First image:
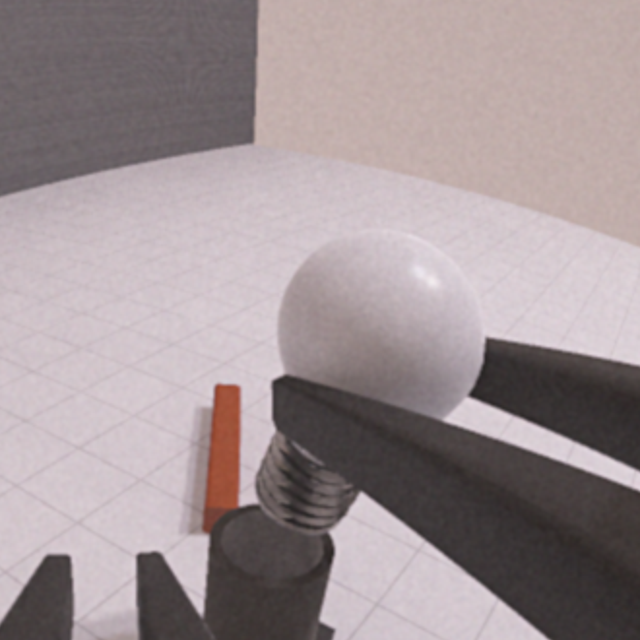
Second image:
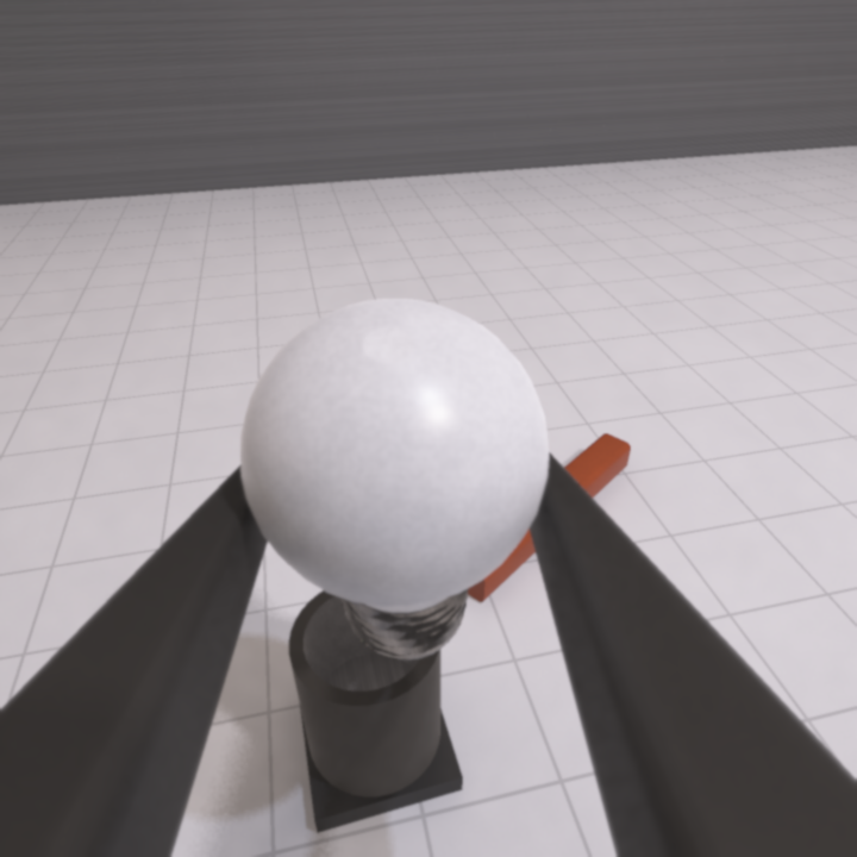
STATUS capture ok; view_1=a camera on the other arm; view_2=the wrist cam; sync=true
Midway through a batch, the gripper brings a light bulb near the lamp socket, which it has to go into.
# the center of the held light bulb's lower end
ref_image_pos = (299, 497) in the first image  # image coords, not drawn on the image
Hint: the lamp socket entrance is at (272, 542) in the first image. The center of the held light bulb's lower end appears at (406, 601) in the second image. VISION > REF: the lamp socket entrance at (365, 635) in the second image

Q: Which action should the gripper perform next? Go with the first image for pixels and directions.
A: Swing the light bulb's rear end 13° left and 10° farther from the camera, pivoting on its leading end. Shift the light bulb 5.2 mm left and 7.8 mm closer to the camera. Then slide it straight in.
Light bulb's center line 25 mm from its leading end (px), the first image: (333, 430)
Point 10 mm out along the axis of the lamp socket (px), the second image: (362, 605)
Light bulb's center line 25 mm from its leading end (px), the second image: (402, 545)
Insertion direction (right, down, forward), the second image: [0.01, 0.81, 0.59]
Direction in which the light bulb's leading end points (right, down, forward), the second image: [0.00, 0.62, 0.79]
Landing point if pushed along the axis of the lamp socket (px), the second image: (407, 631)
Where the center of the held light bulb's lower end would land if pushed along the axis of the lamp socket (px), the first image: (294, 526)

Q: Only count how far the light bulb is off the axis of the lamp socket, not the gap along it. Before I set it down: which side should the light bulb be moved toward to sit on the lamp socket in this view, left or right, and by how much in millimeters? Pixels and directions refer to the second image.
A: Left, 9.3 millimeters

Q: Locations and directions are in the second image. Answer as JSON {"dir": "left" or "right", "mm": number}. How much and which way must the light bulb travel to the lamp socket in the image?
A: {"dir": "left", "mm": 9.3}
